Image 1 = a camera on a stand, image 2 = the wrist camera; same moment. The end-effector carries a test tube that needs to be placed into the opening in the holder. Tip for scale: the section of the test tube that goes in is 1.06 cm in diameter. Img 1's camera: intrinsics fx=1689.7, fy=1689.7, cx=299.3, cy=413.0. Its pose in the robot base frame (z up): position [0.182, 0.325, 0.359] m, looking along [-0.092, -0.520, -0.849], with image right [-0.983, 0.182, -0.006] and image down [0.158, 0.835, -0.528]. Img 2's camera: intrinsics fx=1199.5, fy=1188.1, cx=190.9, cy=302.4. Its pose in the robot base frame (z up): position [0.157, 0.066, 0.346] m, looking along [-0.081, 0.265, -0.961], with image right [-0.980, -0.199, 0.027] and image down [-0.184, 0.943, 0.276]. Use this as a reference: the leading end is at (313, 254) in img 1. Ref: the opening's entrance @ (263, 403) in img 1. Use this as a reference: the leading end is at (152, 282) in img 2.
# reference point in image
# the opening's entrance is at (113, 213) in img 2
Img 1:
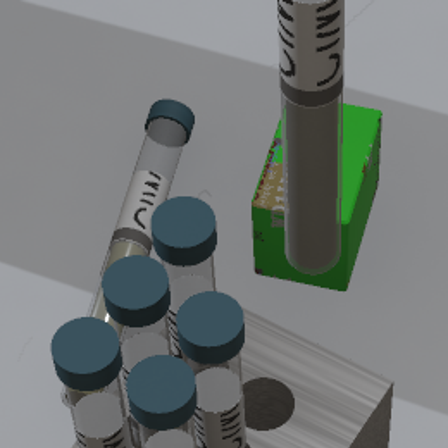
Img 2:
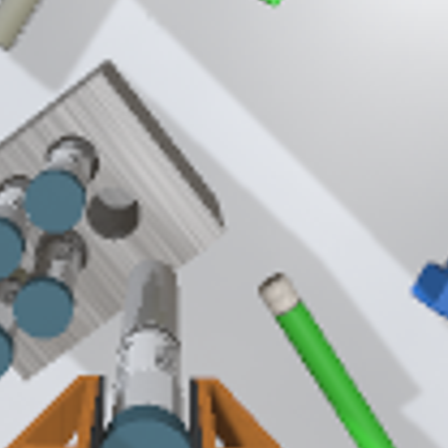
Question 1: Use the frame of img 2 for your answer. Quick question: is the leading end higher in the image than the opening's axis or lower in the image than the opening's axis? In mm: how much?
Lower, 3.9 mm
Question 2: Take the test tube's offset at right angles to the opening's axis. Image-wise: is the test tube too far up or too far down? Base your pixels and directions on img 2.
Too far down
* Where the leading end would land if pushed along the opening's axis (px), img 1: (312, 403)
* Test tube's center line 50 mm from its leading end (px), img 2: (149, 356)
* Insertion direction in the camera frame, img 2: [-0.03, -0.28, 0.96]
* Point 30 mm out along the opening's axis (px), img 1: (259, 325)
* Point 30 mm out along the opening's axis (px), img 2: (109, 240)
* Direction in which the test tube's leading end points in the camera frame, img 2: [-0.02, -0.28, 0.96]
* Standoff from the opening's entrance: 53.6 mm
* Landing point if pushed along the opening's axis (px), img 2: (153, 228)
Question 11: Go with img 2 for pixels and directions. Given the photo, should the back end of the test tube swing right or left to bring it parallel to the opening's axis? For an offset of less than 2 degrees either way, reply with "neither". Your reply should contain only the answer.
neither
